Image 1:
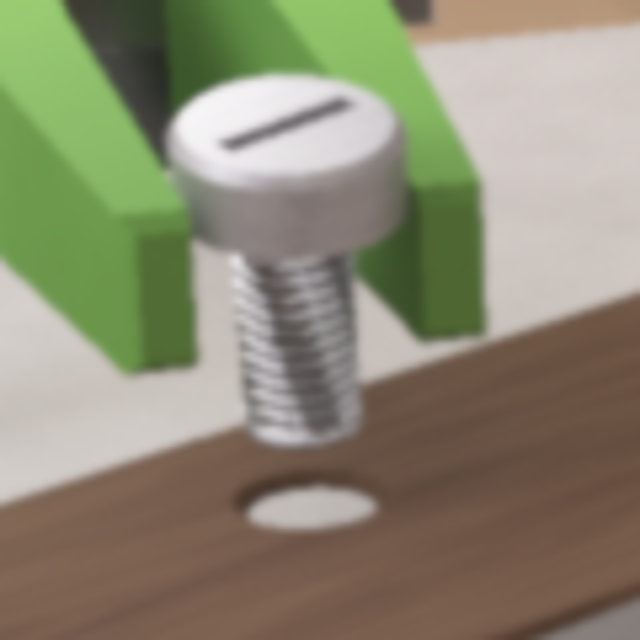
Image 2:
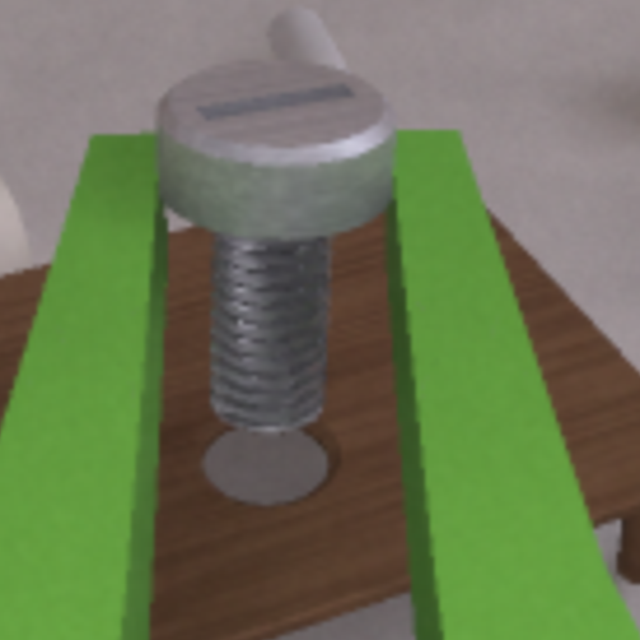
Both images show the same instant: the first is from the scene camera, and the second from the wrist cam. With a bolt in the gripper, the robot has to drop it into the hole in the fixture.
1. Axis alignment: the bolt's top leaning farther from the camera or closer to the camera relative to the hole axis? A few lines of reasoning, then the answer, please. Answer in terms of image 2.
If it were straight, the bolt would be seen about 48° from end-on
It's seen about 57° from end-on
Its top leans 57 - 48 = 9° farther from the camera, so its bottom points closer to the camera
=> Farther
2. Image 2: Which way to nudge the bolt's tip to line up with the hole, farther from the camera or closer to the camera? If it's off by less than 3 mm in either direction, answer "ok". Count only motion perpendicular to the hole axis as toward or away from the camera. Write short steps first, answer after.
Image 2: bottom at (267, 404), hole at (265, 453)
Image 1: bottom at (302, 422), hole at (310, 497)
Let g be the gap along the axis, d the offset away from image 2's camera, and s the offset to the right in image 2
s ≈ 0.0 mm
In image 2 it looks 4.9 mm out along the axis: 0.73 g + 0.68 d = 4.9
In image 1 it looks 7.6 mm out along the axis: 0.92 g - 0.38 d - 0.07 s = 7.6
Solving: g = 7.8 mm, d = -1.2 mm
=> ok
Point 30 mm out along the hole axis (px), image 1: (290, 218)
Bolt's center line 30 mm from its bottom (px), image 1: (289, 158)
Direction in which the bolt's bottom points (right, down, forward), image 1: [-0.07, 0.84, 0.54]
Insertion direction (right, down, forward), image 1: [-0.02, 0.91, 0.41]
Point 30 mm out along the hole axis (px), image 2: (269, 222)
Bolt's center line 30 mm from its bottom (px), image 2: (276, 136)
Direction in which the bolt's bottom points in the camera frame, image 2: [-0.03, 0.91, 0.41]
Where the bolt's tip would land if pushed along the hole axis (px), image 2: (266, 460)
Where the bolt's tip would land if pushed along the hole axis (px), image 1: (308, 493)
